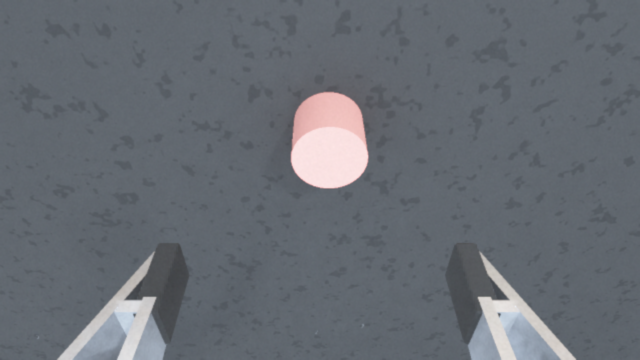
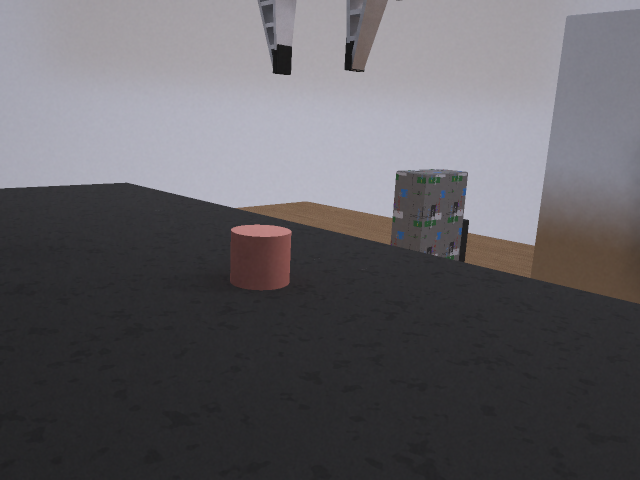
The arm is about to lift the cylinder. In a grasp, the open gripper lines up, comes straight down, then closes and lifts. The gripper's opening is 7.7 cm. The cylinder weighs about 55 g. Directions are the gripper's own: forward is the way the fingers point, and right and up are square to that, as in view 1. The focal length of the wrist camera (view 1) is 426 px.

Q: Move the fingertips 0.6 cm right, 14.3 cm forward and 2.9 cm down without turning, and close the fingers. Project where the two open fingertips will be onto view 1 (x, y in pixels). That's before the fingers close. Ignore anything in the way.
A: (262, 101) and (392, 101)

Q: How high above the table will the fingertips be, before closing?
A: 1.4 cm

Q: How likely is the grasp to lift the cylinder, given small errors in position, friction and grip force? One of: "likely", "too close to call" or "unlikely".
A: unlikely
